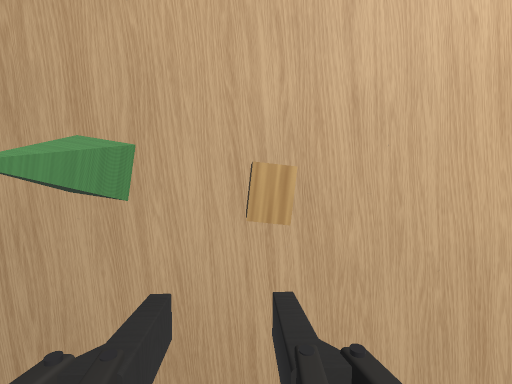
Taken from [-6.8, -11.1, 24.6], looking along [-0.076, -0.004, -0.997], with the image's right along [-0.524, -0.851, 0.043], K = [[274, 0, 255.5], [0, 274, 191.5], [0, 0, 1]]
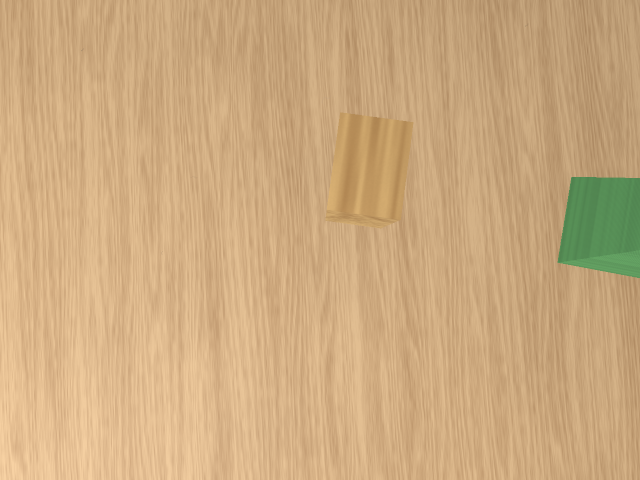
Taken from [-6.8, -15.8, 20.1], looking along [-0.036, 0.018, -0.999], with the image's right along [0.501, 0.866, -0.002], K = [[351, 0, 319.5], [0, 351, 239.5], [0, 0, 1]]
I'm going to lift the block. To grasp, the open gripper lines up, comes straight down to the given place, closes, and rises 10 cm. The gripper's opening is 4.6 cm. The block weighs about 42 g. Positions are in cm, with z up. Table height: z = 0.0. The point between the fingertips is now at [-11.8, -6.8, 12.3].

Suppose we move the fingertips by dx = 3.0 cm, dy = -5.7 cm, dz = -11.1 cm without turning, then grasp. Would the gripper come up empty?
No.
